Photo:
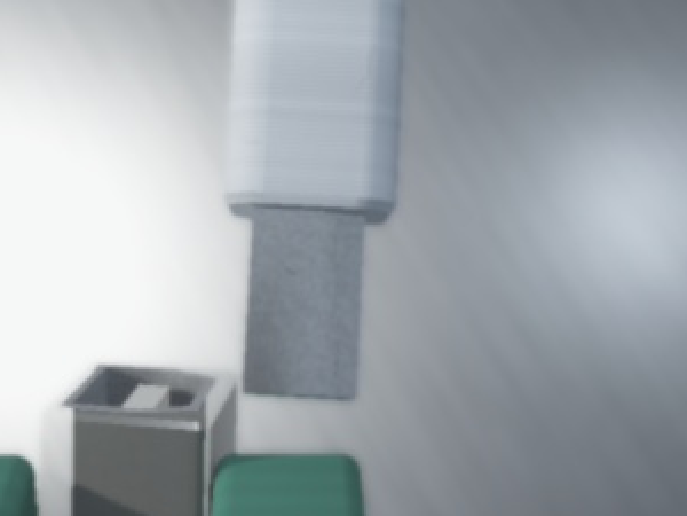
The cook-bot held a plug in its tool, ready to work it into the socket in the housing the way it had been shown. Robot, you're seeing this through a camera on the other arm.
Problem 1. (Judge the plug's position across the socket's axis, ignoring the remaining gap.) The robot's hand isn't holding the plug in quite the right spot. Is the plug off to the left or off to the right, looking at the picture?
It's off to the right.
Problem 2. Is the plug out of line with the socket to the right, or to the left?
right
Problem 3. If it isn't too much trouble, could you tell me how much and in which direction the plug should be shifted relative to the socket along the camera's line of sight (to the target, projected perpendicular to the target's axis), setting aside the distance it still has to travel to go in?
5.4 mm away from the camera
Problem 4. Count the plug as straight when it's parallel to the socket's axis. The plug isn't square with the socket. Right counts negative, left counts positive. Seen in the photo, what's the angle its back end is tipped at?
-2°
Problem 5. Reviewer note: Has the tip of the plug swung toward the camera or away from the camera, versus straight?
The tip has swung 18° toward the camera.
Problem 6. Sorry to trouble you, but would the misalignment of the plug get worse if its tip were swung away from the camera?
No
